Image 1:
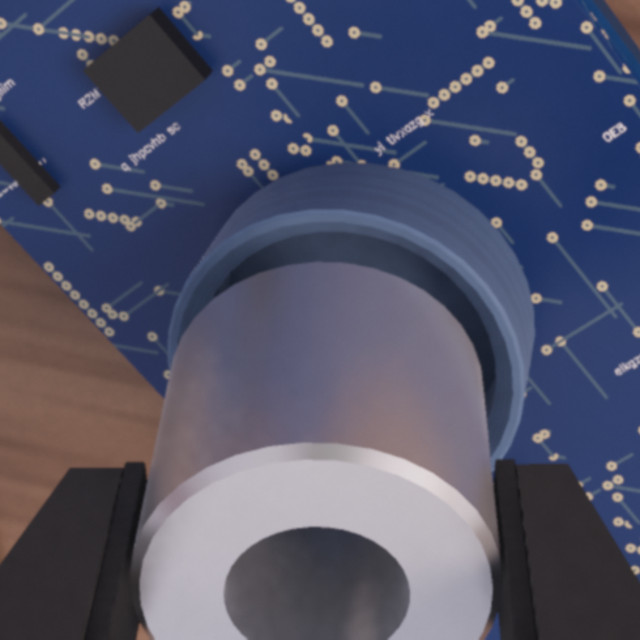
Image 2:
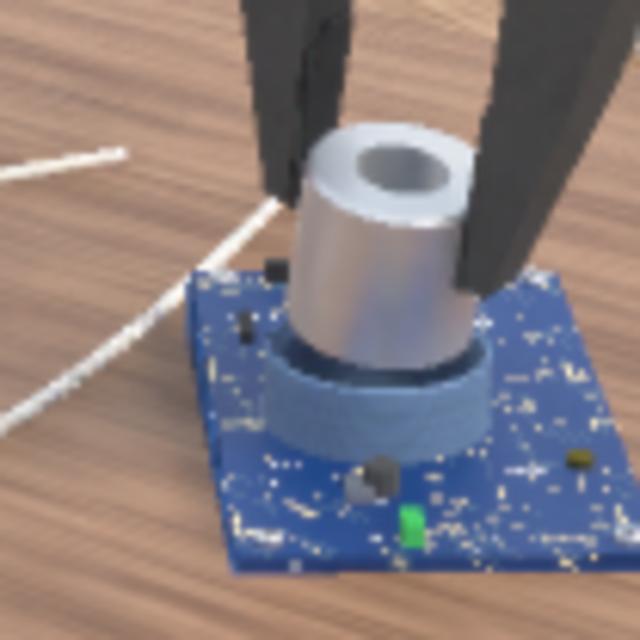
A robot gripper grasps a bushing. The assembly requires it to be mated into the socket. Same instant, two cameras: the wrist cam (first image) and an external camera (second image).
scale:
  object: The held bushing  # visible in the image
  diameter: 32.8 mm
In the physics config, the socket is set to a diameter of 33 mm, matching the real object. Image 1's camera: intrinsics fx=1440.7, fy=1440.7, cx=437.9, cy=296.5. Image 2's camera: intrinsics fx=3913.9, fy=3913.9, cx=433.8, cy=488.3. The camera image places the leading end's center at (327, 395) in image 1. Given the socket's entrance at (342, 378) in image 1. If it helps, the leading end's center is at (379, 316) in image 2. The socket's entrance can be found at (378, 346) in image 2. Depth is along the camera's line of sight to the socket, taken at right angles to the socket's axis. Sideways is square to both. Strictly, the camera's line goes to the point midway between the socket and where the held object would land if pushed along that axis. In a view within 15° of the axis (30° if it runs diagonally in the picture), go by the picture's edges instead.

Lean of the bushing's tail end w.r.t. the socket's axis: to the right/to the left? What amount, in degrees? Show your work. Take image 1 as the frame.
Leading end at (327, 395)
20 mm back along its center line: (320, 523)
If it were straight, that would be at (282, 505)
The difference has a component of 43.0 px to the right
At about 10.76 px/mm, that's 43.0 / 10.76 = 4.0 mm
Its tail end leans asin(4.0 / 20) = 12° that way, so its leading end points to the left
=> Right, 12°
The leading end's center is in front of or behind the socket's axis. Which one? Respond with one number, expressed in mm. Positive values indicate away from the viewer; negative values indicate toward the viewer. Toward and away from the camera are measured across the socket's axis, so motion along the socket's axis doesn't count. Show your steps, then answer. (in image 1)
Image 1: leading end at (327, 395), socket at (342, 378)
Image 2: leading end at (379, 316), socket at (378, 346)
Let g be the gap along the axis, d the offset away from image 1's camera, and s the offset to the right in image 1
s ≈ -0.9 mm
In image 1 it looks 2.3 mm out along the axis: 0.53 g + 0.85 d = 2.3
In image 2 it looks 5.2 mm out along the axis: 0.92 g - 0.23 d - 0.31 s = 5.2
Solving: g = 5.2 mm, d = -0.5 mm
=> -0.5
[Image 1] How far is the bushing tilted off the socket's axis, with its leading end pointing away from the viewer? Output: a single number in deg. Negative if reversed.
-2
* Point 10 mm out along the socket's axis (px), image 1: (323, 426)
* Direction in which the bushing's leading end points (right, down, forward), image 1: [-0.04, -0.54, 0.84]
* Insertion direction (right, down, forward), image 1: [0.14, -0.45, 0.88]
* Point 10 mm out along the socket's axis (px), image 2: (380, 292)
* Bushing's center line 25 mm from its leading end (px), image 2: (399, 192)
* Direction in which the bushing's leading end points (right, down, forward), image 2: [-0.14, 0.81, 0.57]
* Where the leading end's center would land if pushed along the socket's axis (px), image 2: (378, 344)
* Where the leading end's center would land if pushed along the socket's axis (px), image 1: (337, 370)
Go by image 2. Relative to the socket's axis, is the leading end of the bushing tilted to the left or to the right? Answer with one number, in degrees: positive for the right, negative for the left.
-5
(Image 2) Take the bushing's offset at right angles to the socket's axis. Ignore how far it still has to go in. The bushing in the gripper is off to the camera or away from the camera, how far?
Away from the camera, 1.0 mm.
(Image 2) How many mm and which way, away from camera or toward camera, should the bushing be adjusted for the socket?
1.0 mm toward the camera.
